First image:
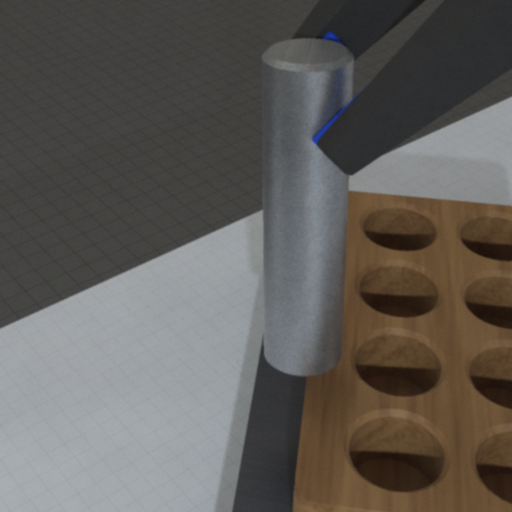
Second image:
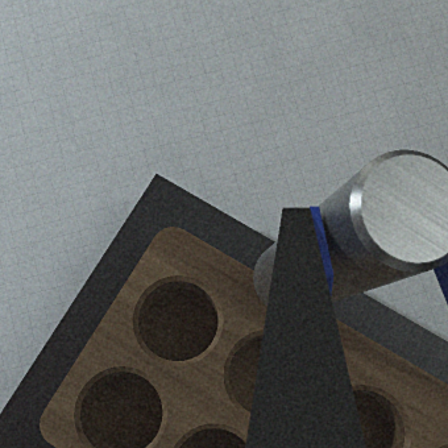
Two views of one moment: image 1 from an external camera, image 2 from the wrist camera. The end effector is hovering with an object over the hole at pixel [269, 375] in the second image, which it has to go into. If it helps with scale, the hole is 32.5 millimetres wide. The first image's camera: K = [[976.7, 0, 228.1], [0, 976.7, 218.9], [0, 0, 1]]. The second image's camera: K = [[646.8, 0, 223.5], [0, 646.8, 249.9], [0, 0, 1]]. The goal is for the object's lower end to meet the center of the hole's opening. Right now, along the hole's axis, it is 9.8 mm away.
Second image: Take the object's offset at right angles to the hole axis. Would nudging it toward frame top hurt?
Yes

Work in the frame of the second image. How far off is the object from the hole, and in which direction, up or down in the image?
37.0 mm up

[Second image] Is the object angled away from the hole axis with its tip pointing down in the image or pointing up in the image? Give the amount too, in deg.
up, 1.4°

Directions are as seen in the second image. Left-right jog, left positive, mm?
6.9 mm

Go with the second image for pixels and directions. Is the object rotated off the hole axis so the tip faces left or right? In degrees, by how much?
left, 8.5°

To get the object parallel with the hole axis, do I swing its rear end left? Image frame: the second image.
yes
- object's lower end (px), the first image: (302, 355)
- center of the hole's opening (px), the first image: (398, 360)
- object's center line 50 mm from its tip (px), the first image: (304, 235)
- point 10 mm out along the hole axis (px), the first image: (401, 341)
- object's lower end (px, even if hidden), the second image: (287, 279)
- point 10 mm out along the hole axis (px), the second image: (271, 375)
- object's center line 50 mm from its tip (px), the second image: (325, 257)
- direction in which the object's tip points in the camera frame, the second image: [-0.15, 0.18, 0.97]
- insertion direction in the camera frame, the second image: [0.00, 0.21, 0.98]
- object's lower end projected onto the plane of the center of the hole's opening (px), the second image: (285, 283)
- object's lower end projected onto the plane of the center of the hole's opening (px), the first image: (301, 374)
